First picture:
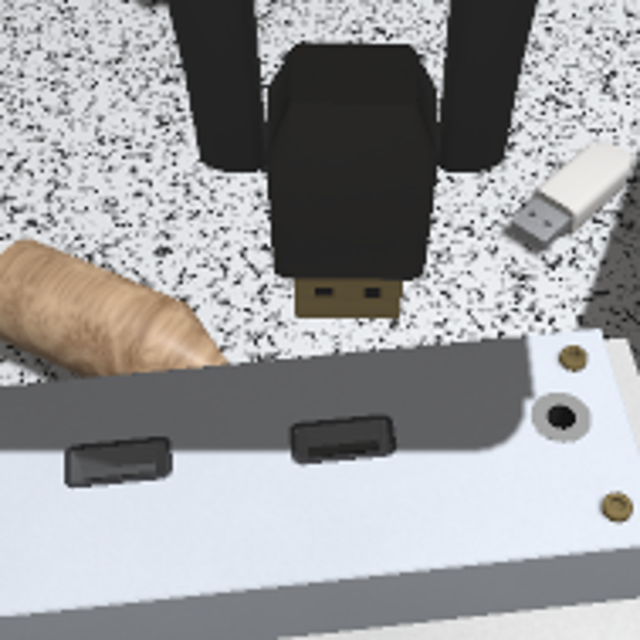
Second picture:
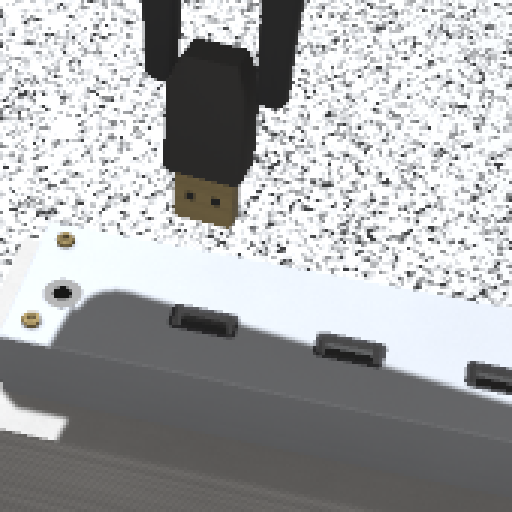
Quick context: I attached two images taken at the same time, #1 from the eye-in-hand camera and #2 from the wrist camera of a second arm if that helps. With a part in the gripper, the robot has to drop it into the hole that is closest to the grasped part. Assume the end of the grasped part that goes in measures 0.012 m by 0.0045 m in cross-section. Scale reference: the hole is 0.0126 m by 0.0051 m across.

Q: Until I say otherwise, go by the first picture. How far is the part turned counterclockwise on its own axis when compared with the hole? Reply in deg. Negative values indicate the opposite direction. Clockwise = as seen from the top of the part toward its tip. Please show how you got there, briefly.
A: Across its tip, its midline runs from (295, 302) to (399, 303)
Matched to the hole, that would run from (295, 308) to (399, 298)
So it's rolled about 7° clockwise
=> -7

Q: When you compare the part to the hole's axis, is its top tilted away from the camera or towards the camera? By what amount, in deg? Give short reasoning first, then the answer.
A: Tip at (347, 303)
30 mm back along its center line: (352, 127)
If it were straight, that would be at (346, 99)
The difference has a component of 26.2 px towards the camera
At about 7.23 px/mm, that's 26.2 / 7.23 = 3.6 mm
Its top leans asin(3.6 / 30) = 7° that way, so its tip points away from the camera
=> 7 degrees towards
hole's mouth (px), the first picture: (342, 439)
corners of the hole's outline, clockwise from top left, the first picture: (294, 428), (386, 419), (391, 450), (298, 460)
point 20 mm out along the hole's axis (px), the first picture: (341, 350)
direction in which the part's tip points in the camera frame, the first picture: [-0.02, 0.49, 0.87]
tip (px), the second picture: (204, 216)
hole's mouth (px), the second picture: (203, 321)
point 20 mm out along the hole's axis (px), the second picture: (206, 251)
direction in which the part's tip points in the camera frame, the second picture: [-0.03, 0.85, 0.52]
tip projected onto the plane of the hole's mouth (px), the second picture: (200, 319)
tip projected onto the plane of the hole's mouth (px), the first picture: (348, 440)
